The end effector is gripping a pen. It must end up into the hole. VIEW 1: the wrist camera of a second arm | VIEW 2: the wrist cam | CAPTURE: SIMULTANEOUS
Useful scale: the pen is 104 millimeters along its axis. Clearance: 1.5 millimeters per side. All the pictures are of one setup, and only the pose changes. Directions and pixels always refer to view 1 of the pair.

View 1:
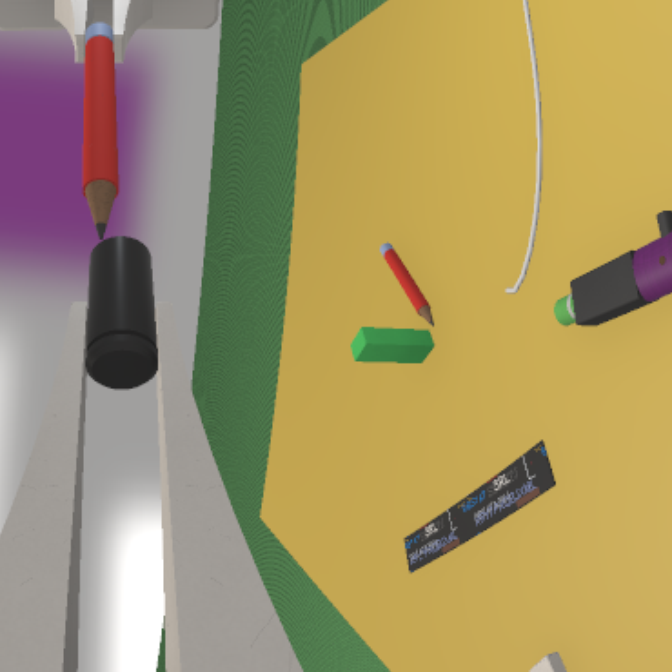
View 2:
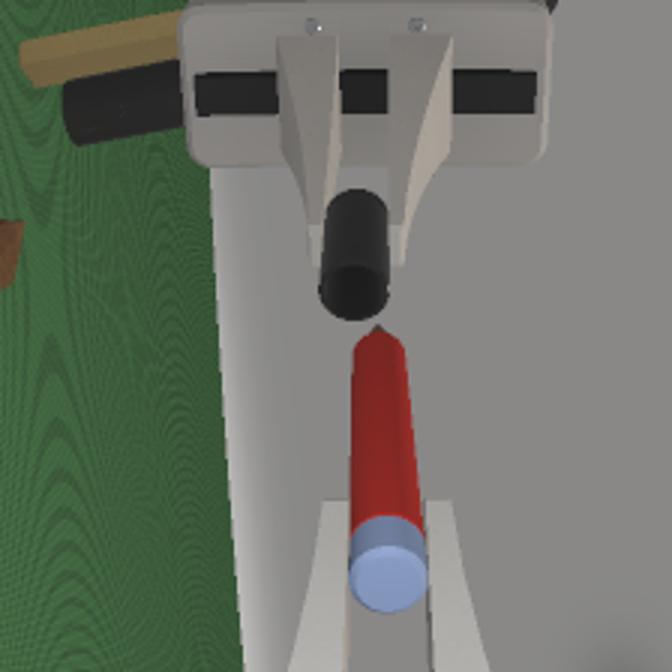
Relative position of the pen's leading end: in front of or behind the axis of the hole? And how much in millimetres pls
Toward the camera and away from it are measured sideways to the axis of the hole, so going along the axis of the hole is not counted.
2.0 mm behind

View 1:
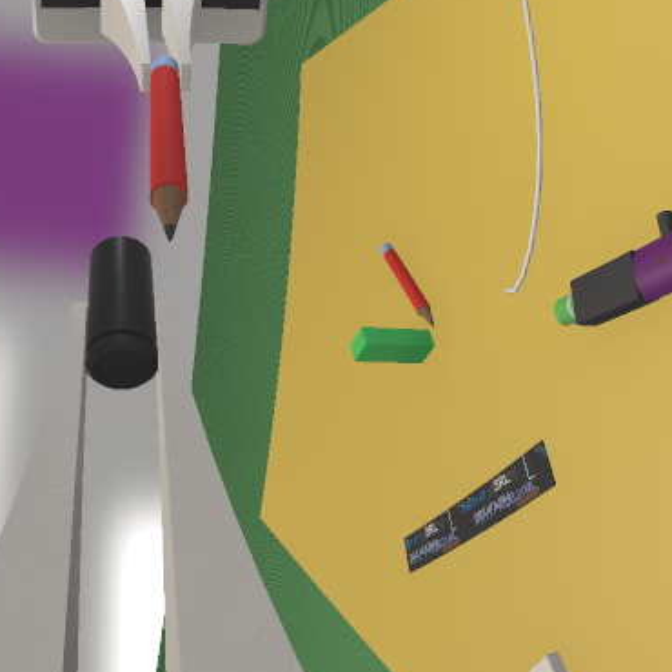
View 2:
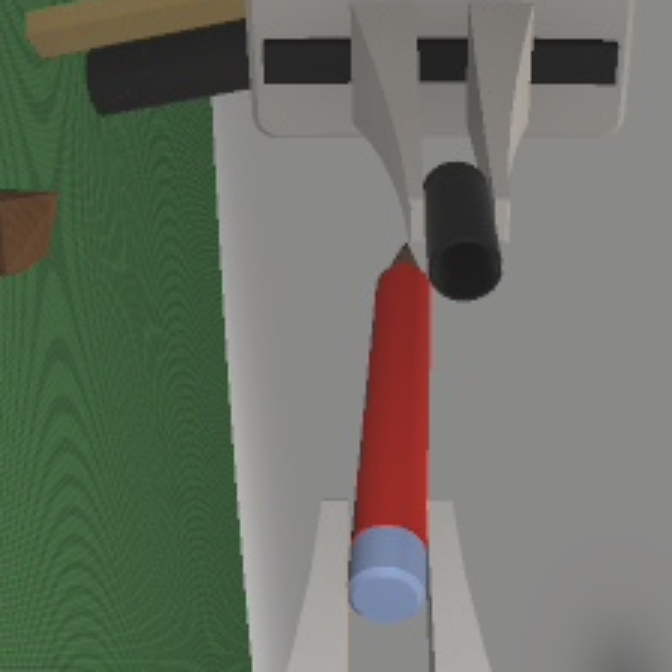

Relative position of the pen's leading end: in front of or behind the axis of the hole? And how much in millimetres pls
5.6 mm in front
